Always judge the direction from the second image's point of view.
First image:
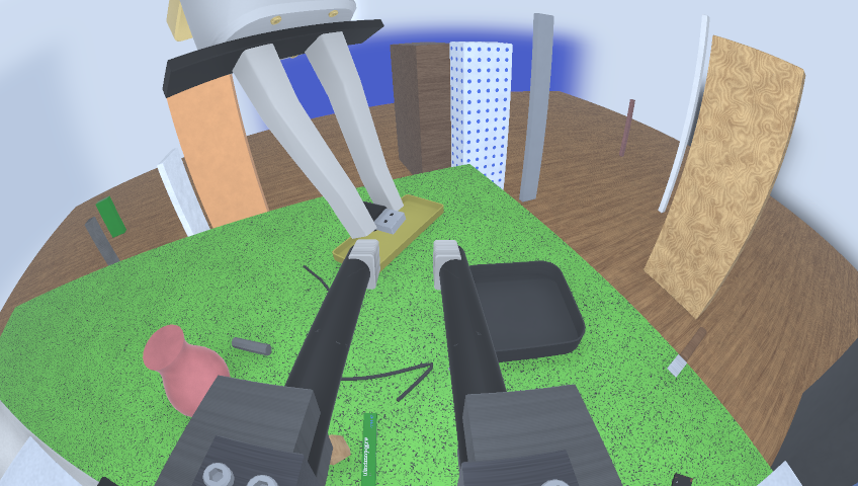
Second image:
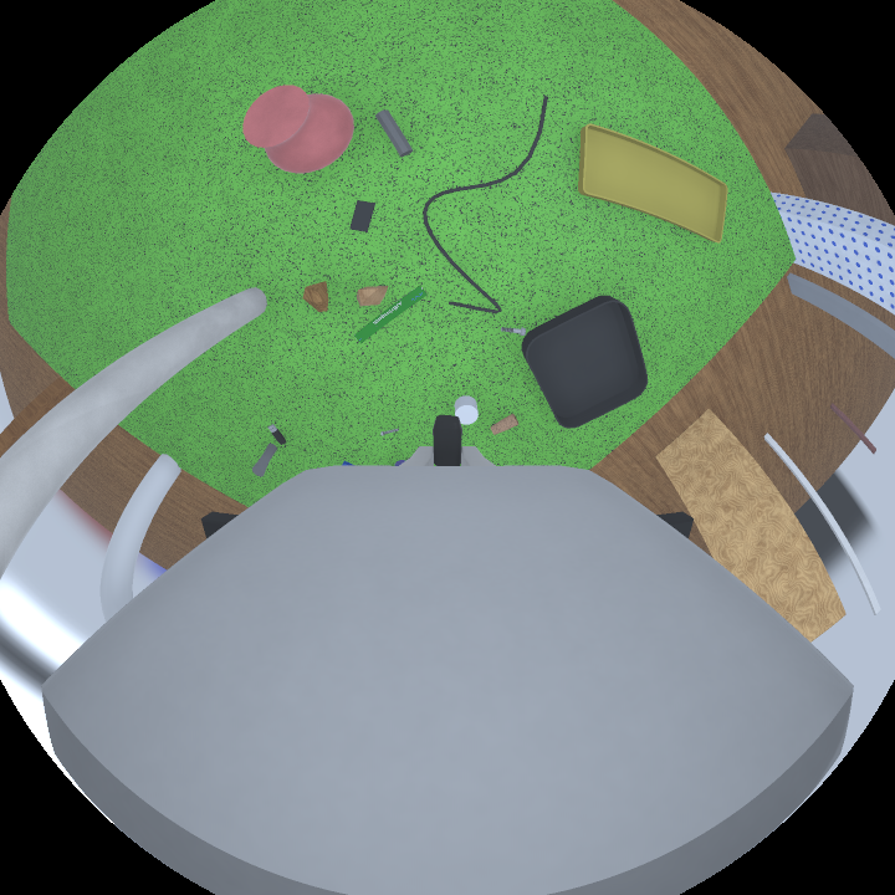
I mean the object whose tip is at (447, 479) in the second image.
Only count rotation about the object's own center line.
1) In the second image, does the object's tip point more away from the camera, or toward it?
away

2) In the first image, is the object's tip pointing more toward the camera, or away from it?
toward

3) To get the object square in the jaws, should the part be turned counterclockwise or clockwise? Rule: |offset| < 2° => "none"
counterclockwise
